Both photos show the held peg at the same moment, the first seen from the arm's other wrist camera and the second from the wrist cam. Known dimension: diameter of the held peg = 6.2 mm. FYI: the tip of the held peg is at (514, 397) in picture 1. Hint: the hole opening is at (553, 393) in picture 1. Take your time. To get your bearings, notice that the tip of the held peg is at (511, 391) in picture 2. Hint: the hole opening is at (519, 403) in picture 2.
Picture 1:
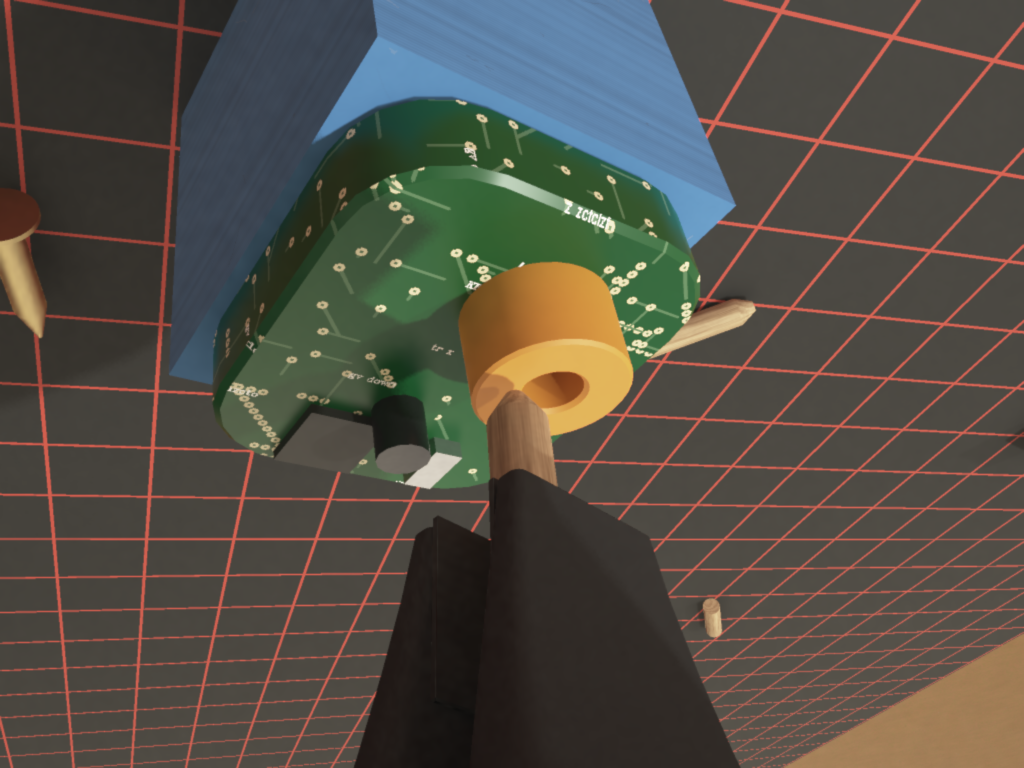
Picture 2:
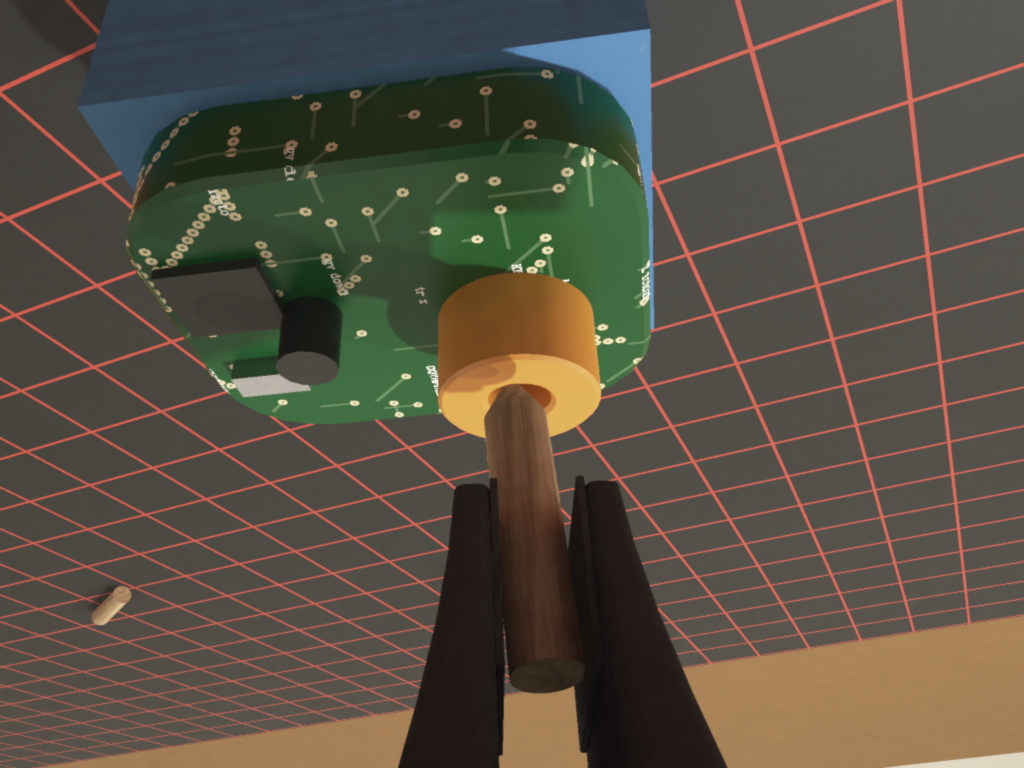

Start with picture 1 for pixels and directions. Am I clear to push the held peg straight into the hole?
Not yet. Tilt the held peg's tail end 3.8 deg right and 9.9 deg to the far side, pivoting on its tip. Shift the held peg 4.0 mm right and 3.4 mm to the far side. Then push it straight in.
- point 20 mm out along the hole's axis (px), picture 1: (594, 568)
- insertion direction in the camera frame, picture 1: [-0.16, -0.80, 0.57]
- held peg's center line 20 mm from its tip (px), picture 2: (533, 563)
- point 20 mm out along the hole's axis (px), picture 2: (528, 584)
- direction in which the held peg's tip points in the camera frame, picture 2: [-0.09, -0.73, 0.67]
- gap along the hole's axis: 1.7 mm
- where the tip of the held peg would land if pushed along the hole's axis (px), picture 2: (511, 376)
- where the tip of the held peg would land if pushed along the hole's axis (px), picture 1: (511, 383)
